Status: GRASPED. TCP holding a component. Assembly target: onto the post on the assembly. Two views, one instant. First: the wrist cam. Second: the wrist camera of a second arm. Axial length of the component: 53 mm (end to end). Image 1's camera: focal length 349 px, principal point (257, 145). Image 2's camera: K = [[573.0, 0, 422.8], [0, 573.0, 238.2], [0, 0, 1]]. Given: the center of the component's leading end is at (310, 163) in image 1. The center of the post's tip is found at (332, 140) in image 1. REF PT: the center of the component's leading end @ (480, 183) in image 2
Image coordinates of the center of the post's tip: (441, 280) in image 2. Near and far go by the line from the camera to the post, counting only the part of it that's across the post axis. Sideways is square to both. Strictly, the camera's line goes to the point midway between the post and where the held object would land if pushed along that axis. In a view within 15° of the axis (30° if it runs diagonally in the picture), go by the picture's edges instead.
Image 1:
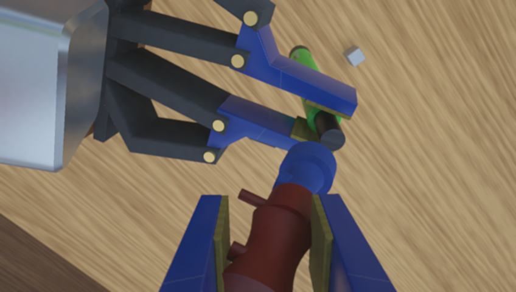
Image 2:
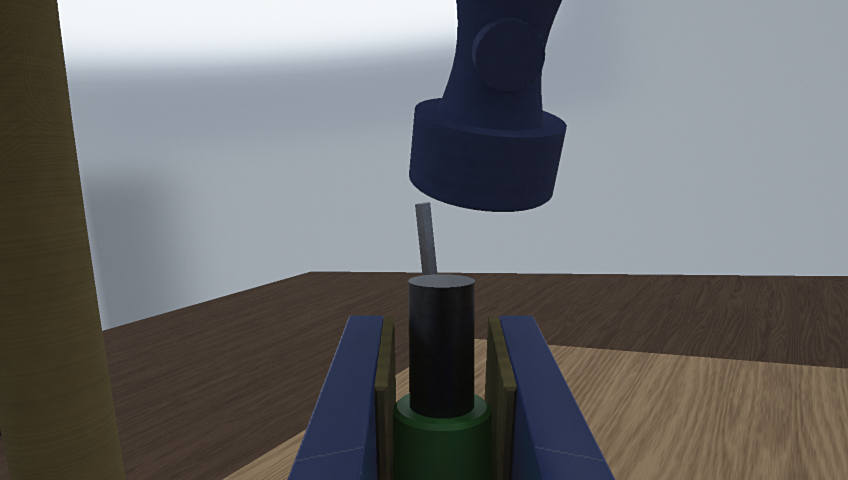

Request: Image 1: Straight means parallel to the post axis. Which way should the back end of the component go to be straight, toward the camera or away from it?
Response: Away from the camera, by 7°.

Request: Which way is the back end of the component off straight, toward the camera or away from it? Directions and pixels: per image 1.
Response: Toward the camera, by 7°.

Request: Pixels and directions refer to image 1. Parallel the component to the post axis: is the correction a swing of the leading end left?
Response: Yes

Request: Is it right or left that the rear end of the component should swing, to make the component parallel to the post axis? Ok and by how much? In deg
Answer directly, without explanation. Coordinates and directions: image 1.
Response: 18° right
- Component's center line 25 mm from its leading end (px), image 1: (290, 211)
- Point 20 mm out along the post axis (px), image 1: (345, 171)
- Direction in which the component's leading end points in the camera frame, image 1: [0.34, -0.45, 0.82]
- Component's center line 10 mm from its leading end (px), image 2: (492, 97)
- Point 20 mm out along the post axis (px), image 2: (441, 128)
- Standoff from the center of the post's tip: 13 mm
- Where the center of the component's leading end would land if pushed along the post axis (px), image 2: (479, 294)
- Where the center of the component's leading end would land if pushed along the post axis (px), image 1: (305, 144)

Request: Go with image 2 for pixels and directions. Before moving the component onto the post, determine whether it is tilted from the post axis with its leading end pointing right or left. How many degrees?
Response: 7° left

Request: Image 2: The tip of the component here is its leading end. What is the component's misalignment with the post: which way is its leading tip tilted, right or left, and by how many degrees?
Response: Left, 7 degrees
